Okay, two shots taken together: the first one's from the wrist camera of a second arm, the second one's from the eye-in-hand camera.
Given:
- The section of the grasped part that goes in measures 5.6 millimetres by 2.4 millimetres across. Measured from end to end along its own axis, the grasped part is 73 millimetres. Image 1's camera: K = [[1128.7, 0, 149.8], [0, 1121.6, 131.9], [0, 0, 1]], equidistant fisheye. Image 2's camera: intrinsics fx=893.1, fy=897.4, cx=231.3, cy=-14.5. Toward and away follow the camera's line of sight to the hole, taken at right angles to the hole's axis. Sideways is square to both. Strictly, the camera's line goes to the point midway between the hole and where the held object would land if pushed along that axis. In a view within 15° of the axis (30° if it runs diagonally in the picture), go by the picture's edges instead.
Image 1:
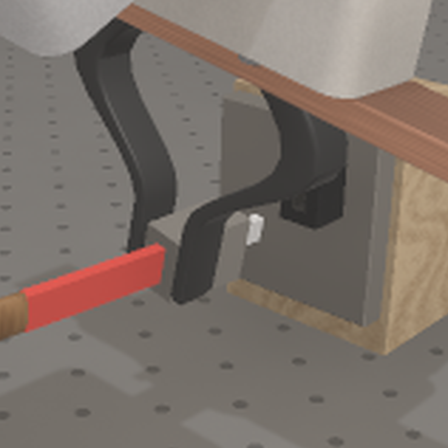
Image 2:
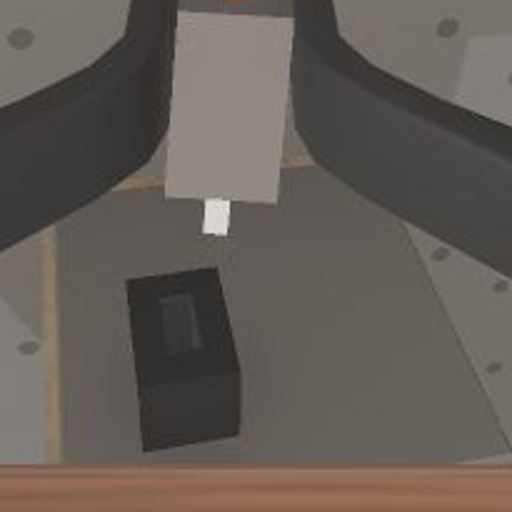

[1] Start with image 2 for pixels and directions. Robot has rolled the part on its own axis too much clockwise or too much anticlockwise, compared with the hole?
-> clockwise
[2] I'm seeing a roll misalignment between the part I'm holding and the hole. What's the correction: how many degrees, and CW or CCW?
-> 11° CCW
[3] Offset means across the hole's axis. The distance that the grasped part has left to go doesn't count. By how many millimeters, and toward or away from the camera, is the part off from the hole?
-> 7.2 mm away from the camera.
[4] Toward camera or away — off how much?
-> 7.2 mm away from the camera.
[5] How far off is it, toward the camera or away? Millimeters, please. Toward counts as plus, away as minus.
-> -7.2 mm
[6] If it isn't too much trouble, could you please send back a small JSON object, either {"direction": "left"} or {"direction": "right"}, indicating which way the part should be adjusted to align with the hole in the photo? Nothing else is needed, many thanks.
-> {"direction": "left"}
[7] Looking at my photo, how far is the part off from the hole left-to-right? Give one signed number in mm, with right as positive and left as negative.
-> +4.0 mm
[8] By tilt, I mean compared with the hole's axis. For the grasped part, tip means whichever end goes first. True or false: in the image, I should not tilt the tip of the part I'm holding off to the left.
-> True
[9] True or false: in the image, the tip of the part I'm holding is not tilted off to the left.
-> False
